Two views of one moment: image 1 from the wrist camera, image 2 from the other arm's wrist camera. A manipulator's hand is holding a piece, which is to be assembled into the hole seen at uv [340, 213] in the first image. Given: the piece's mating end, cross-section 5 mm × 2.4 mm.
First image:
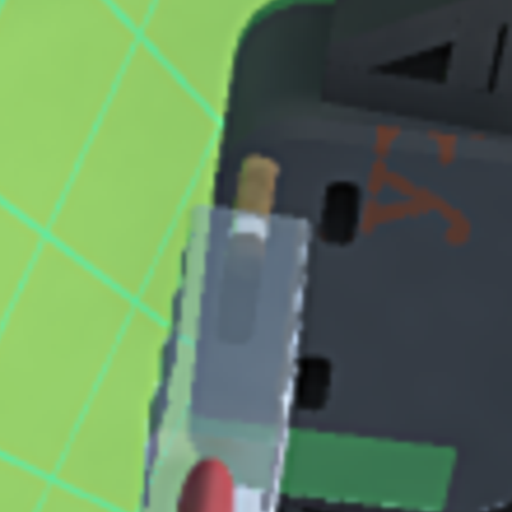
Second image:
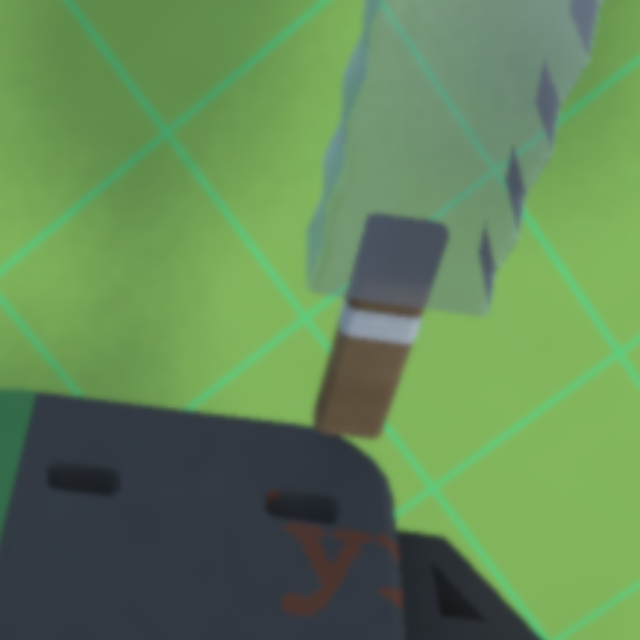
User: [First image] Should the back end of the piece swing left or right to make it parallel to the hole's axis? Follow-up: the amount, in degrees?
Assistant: right, 1.0°
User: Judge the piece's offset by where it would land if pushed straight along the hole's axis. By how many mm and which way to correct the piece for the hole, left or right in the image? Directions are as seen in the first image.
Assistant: 6 mm right
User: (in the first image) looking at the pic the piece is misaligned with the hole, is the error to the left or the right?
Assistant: to the left
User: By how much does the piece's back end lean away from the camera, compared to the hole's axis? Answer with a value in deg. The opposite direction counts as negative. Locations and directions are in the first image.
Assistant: -1.0
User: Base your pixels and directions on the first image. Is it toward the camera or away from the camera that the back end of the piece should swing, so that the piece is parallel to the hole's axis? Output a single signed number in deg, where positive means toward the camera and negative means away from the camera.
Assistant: -1.0
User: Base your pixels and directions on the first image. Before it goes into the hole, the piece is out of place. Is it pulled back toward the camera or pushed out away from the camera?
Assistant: Pulled back
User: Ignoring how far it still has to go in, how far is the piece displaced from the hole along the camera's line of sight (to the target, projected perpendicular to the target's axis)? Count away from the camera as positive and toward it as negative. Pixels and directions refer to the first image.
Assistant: -3 mm
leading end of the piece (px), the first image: (256, 187)
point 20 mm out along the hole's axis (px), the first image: (331, 375)
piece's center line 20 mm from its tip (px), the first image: (231, 344)
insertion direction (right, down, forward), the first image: [0.10, -0.69, 0.71]
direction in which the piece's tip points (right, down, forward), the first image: [0.12, -0.68, 0.72]
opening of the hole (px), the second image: (303, 506)
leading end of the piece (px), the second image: (346, 425)
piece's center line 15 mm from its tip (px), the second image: (402, 243)
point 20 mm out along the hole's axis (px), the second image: (370, 262)
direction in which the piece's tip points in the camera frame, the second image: [-0.08, 0.70, 0.71]
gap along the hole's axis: 2 mm
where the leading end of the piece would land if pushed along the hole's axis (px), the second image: (339, 448)
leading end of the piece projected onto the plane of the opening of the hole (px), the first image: (258, 171)
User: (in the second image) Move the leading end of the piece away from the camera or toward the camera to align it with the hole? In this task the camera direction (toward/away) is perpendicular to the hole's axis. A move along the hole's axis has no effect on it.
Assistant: toward
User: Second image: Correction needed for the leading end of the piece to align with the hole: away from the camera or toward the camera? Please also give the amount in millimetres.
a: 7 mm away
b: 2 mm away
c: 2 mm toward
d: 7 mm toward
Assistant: d
